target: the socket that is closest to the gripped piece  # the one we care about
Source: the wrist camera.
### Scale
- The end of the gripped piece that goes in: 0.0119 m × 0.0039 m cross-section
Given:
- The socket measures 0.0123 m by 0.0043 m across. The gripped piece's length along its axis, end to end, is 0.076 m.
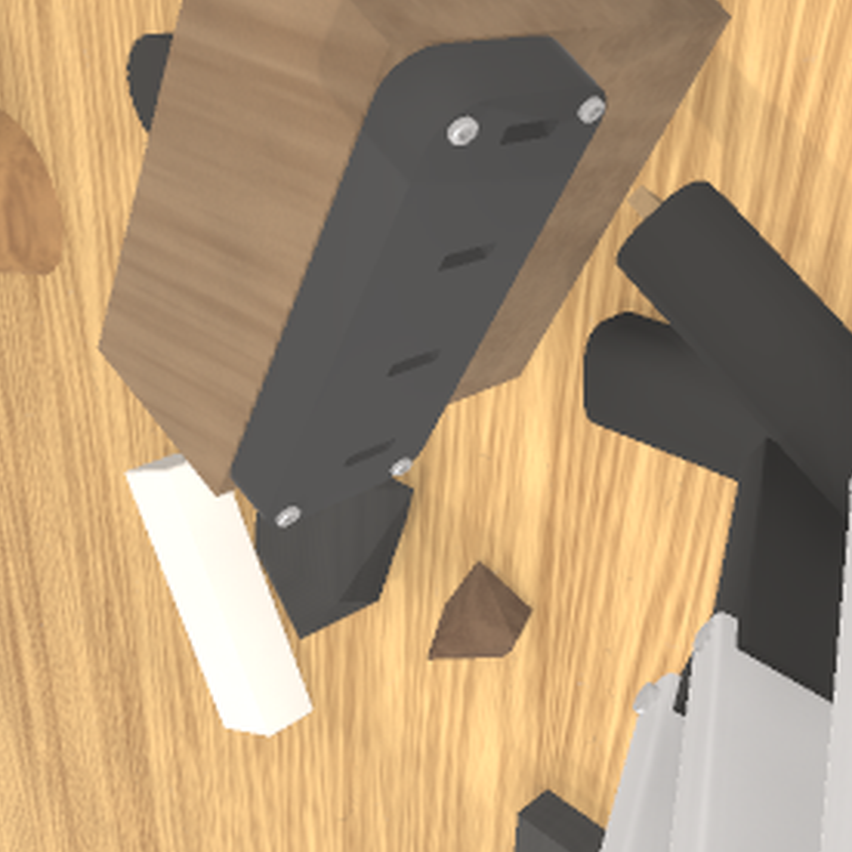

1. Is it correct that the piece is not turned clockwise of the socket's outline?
No
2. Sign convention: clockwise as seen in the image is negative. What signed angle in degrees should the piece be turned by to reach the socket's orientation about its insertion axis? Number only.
32
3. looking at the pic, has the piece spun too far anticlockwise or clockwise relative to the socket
clockwise
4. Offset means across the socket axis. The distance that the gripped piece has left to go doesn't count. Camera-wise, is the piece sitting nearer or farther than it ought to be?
farther
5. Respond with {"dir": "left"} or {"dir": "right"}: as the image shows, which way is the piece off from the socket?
{"dir": "right"}
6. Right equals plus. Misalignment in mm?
6.6 mm
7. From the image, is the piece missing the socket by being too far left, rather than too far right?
No
